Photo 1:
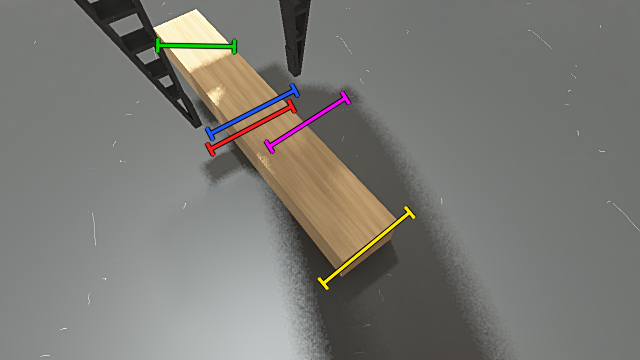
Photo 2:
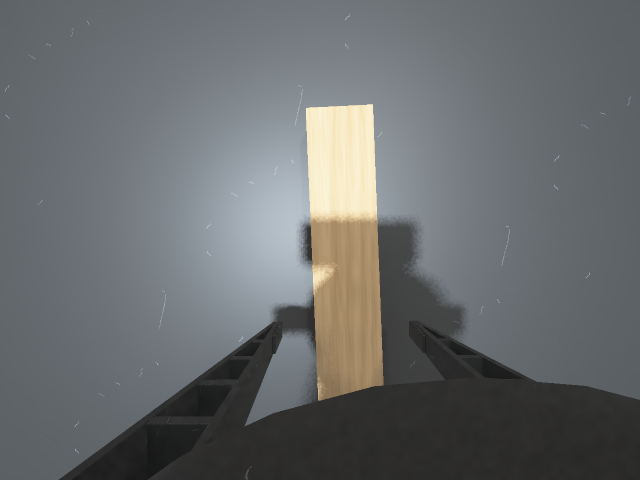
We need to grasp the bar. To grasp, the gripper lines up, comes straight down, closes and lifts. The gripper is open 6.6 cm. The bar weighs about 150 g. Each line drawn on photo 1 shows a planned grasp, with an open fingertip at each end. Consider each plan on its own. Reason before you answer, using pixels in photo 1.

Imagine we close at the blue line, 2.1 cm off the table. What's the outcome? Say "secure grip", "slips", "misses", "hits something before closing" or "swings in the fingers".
Open fingertips: [210, 133] and [294, 90]
Way in: clear.
The fingers overlap it by 0.6 cm from their tips.
Width at the pads: 3.7 cm
Once gripped, the pads press on it head-on.
Weight: about 150 g
Center of mass: [256, 119], 0.1 cm horizontally from the middle of where it's gripped
The pads can hold that.
Answer: secure grip

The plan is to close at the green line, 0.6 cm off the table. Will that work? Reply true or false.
Open fingertips: [157, 45] and [234, 46]
Way in: clear.
The fingers overlap it by 2.1 cm from their tips.
They meet a corner or a slope.
That's too steep for friction to hold.
Answer: false

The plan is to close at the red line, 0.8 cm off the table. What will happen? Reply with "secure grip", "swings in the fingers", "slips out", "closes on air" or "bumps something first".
Open fingertips: [210, 149] and [291, 106]
Way in: clear.
The fingers overlap it by 2.0 cm from their tips.
Width at the pads: 3.7 cm
Once gripped, the pads press on it head-on.
Weight: about 150 g
Center of mass: [256, 119], 0.1 cm horizontally from the middle of where it's gripped
The pads can hold that.
Answer: secure grip
